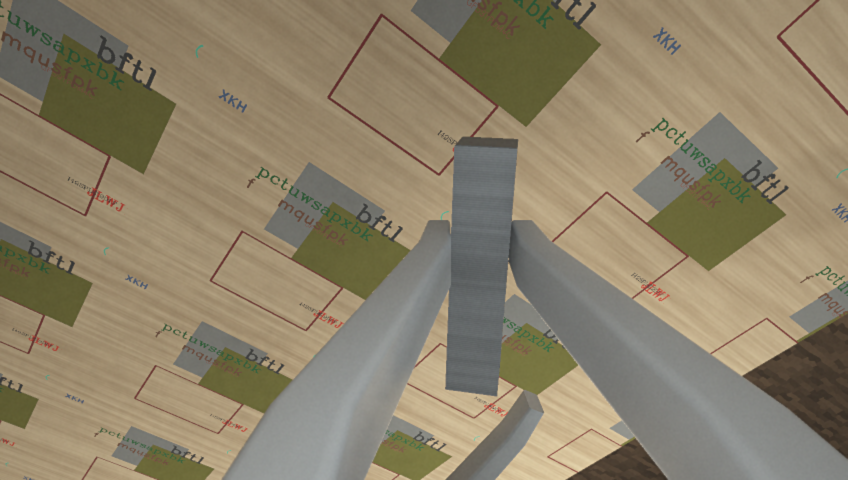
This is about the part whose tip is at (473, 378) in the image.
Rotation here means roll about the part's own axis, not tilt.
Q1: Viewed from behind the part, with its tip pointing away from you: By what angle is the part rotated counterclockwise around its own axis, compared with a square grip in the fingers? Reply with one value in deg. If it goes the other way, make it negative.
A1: -9

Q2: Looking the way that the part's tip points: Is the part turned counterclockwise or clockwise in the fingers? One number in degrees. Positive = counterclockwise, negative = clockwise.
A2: -9

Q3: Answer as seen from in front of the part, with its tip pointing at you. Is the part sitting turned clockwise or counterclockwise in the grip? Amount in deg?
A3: counterclockwise, 9°

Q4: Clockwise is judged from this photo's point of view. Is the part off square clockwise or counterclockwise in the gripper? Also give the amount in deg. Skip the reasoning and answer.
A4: clockwise, 9°
